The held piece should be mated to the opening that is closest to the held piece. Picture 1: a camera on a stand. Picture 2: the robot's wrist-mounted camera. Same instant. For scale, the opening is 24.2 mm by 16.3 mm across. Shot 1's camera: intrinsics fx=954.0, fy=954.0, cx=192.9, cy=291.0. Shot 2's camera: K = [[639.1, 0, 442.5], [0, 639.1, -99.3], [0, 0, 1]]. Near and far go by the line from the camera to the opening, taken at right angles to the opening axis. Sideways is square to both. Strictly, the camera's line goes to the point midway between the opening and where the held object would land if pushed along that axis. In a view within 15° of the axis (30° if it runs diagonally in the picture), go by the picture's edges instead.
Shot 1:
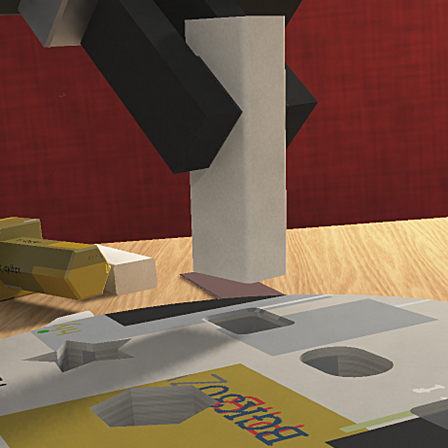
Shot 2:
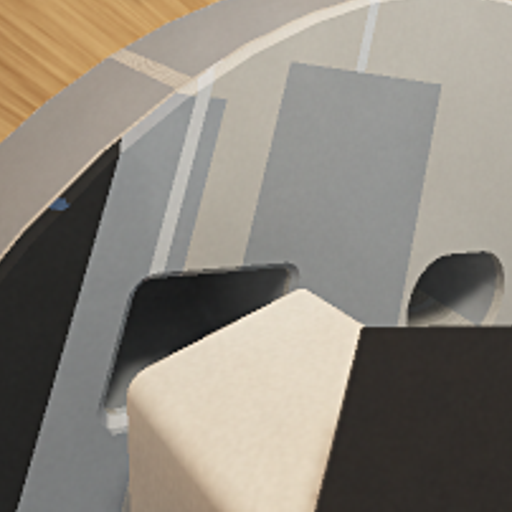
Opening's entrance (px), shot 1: (247, 320)
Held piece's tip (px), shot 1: (239, 272)
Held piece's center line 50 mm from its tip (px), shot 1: (235, 92)
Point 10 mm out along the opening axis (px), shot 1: (245, 286)
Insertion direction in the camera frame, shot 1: [0.09, 0.97, 0.22]
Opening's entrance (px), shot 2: (209, 337)
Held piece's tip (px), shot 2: (230, 392)
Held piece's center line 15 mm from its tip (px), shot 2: (299, 458)
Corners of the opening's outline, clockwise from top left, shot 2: (139, 282), (297, 268), (271, 386), (101, 422)
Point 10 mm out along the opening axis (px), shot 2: (240, 373)
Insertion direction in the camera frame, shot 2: [-0.67, 0.04, 0.74]
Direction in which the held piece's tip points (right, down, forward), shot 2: [-0.72, 0.06, 0.69]
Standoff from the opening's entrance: 14 mm
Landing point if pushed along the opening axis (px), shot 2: (188, 341)
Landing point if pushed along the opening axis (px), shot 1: (242, 318)

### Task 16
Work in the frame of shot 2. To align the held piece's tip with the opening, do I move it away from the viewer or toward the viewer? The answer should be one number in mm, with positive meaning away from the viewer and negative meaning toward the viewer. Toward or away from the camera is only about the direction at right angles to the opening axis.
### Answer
+2

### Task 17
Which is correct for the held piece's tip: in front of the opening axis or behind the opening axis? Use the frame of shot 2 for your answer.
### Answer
In front

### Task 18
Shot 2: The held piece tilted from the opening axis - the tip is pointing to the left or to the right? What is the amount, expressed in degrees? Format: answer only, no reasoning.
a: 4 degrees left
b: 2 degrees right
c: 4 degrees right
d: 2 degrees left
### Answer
a

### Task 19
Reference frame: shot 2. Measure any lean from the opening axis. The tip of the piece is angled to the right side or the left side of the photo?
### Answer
It is angled to the left side.

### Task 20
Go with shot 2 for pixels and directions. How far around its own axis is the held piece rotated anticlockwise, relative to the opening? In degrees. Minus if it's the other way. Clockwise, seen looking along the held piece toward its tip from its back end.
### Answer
+18

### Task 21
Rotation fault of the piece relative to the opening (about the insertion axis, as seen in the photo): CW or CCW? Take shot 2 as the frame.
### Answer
CCW

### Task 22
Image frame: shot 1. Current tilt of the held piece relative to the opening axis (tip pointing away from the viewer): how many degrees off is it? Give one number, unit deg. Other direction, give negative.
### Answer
+2

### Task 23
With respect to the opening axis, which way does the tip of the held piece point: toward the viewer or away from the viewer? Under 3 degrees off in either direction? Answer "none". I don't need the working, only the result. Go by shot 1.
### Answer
none

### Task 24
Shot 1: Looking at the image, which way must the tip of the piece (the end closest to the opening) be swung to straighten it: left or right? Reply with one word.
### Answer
right

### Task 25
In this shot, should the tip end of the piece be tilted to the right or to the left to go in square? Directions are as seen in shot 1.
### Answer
It should be tilted to the right.
